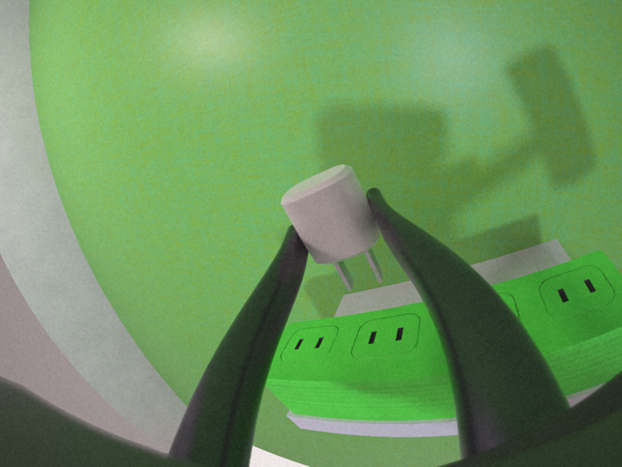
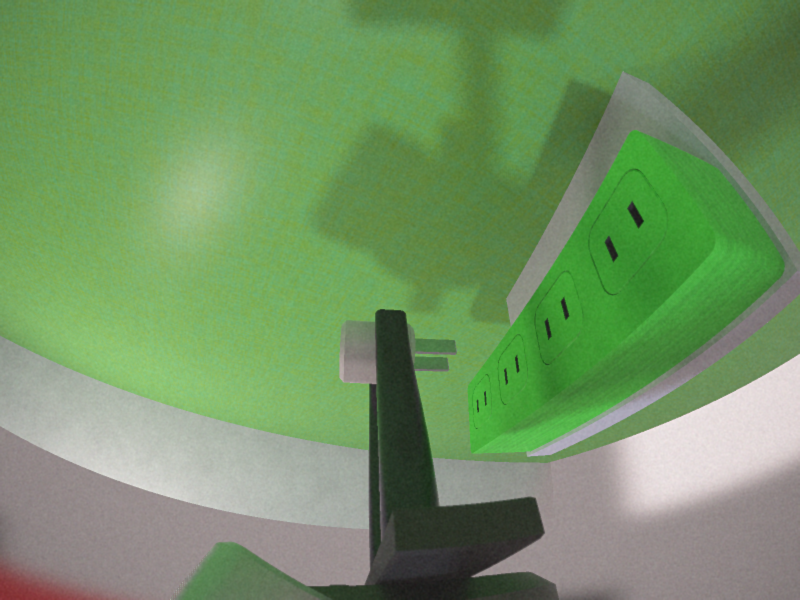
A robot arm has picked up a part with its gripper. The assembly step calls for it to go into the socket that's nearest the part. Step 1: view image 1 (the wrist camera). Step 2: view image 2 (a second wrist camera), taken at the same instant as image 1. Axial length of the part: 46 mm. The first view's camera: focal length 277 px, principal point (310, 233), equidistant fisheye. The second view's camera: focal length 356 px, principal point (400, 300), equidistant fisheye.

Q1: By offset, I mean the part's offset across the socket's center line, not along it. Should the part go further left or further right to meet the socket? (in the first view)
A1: left

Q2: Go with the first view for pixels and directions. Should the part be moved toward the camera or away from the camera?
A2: toward the camera

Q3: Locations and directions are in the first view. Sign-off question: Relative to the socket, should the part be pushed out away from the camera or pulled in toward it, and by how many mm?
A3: In toward the camera, 4.8 mm

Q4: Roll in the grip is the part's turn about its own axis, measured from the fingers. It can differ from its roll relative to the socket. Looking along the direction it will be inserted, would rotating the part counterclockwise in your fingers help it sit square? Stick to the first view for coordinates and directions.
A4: Yes

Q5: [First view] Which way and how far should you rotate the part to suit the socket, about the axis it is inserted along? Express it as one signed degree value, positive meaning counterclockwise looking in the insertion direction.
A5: -8°

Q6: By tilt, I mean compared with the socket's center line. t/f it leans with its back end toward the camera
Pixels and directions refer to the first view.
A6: true

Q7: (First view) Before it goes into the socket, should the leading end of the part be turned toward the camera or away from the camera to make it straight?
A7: toward

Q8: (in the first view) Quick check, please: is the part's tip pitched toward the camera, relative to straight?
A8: No
